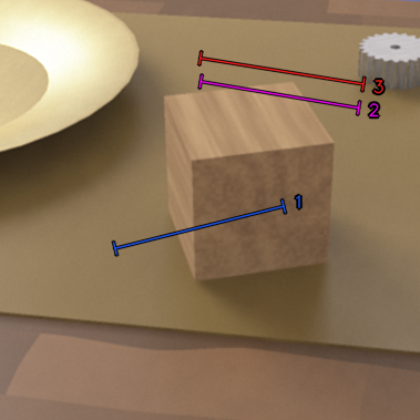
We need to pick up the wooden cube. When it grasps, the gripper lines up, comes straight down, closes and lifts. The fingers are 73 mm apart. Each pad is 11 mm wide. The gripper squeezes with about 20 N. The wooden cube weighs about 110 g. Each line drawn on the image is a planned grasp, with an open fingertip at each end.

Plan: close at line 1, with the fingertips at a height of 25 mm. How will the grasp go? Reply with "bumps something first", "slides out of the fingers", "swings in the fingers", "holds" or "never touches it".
bumps something first
